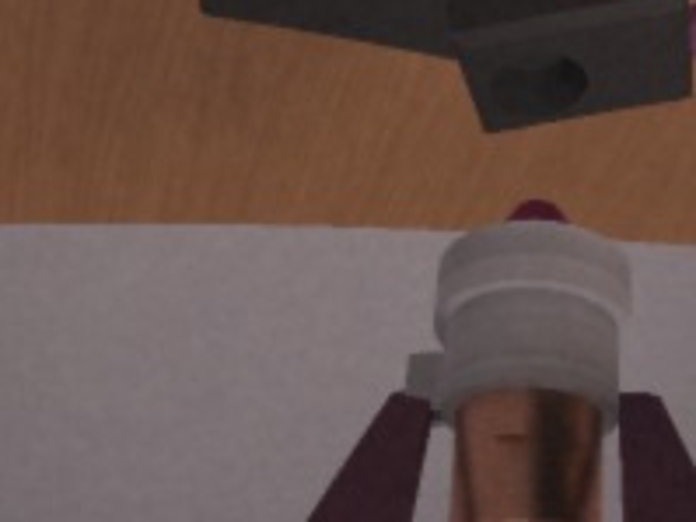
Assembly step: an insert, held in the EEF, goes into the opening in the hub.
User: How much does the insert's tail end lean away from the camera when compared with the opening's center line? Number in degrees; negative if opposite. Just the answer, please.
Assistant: -3.9
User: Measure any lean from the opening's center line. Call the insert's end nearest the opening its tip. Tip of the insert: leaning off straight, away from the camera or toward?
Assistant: Away
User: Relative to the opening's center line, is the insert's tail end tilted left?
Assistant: Yes
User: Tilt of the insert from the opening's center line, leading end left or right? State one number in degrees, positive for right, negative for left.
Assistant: +7.9
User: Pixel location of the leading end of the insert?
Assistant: (537, 213)
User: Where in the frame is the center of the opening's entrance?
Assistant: (538, 86)
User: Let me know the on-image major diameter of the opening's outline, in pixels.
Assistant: 98
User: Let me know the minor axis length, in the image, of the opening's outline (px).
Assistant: 62
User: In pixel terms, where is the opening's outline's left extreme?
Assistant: (490, 93)
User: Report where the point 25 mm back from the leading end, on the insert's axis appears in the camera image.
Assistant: (532, 348)
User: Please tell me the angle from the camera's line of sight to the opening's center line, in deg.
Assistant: 49.5
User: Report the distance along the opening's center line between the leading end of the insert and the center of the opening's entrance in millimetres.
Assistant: 27.2 mm
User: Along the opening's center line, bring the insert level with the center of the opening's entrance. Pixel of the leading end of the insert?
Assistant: (521, 88)
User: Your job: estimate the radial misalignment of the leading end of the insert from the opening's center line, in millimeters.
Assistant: 3.1
